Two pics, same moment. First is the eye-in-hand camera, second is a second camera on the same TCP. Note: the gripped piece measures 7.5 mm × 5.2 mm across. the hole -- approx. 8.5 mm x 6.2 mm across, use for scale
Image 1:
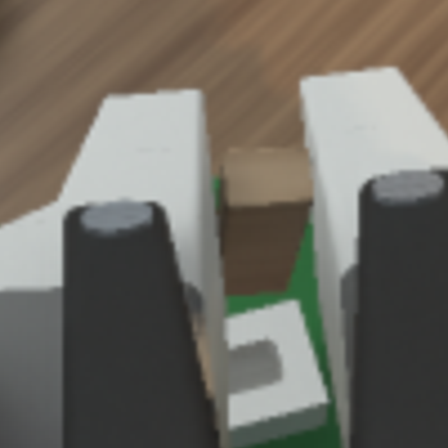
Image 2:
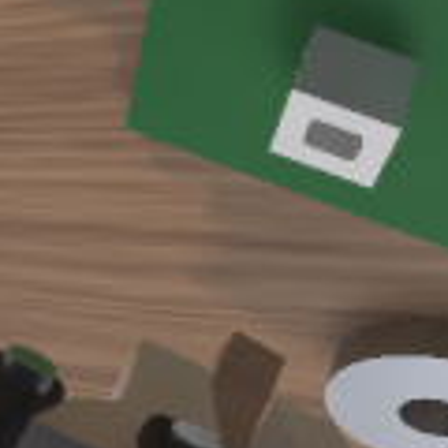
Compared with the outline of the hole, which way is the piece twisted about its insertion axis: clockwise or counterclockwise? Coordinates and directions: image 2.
It's twisted clockwise.
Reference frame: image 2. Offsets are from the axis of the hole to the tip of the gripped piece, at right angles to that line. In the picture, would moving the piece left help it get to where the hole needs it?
No
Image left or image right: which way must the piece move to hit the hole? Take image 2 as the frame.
Image right
